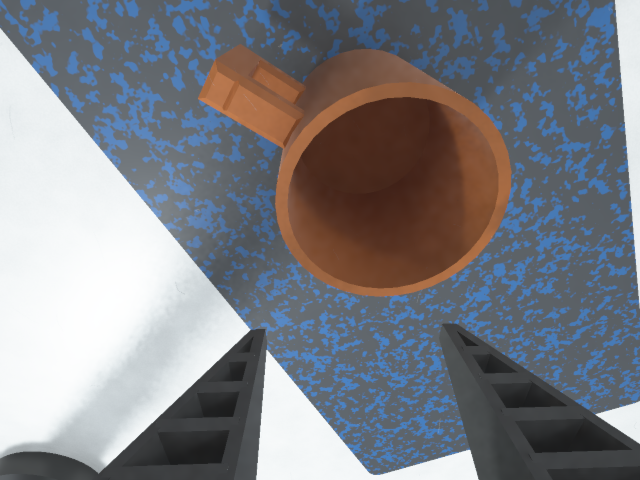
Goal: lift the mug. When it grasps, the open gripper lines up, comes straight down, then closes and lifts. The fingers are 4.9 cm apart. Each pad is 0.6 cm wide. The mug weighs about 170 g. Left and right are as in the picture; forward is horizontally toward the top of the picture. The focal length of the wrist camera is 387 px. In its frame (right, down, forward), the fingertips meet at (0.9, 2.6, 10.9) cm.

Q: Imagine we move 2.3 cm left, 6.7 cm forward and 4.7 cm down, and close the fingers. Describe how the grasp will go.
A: A finger hits the mug on the way in.
